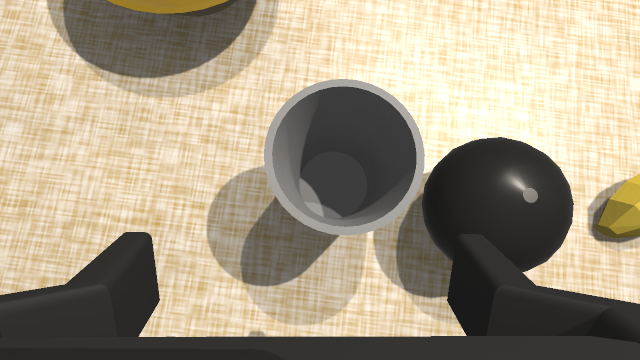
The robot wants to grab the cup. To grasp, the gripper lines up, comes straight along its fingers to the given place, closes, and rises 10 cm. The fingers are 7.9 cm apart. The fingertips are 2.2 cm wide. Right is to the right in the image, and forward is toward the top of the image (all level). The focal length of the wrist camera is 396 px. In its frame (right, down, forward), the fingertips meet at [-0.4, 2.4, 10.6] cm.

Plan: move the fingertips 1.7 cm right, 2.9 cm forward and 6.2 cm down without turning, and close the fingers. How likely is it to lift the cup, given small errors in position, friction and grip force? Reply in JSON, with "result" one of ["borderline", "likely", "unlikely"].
{"result": "likely"}

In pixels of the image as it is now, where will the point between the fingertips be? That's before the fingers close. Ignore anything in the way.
[345, 198]

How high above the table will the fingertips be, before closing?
6.6 cm

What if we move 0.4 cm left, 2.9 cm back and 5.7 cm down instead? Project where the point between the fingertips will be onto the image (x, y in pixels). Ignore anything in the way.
[295, 341]
